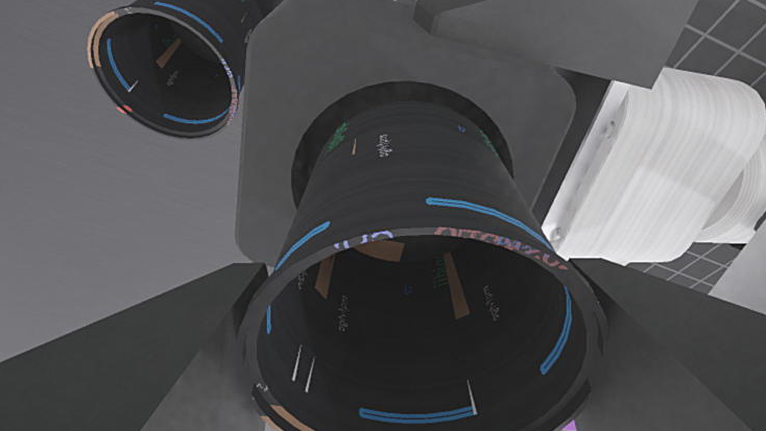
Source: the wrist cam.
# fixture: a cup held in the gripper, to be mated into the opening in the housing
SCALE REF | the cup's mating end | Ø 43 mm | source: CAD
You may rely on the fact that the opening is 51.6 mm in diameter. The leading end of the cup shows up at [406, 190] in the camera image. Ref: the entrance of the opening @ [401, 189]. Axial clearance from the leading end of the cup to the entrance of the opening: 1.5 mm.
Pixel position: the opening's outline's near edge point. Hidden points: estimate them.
[395, 81]
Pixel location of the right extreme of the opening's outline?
[513, 183]
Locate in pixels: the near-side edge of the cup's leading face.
[402, 101]
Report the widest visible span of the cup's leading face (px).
188
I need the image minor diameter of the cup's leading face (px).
160
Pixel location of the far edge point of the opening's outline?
[406, 274]
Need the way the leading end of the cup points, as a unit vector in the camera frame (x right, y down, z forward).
[0.00, -0.55, 0.83]
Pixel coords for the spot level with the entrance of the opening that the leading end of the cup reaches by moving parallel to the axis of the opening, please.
[406, 187]
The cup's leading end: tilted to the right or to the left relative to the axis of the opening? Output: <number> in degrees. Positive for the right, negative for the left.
0
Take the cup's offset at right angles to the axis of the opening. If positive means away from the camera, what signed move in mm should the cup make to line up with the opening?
+0.6 mm
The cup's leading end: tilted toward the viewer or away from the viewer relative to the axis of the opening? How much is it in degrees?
1 deg toward
